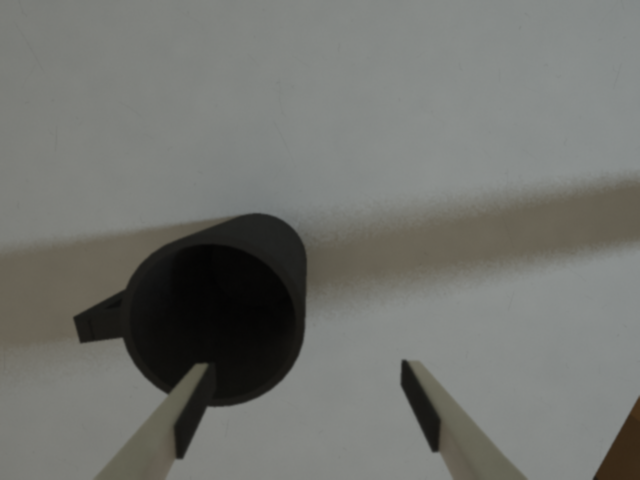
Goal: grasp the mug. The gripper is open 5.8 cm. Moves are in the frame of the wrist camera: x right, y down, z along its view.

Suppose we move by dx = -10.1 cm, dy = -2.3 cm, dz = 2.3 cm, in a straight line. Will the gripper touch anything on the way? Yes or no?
Yes
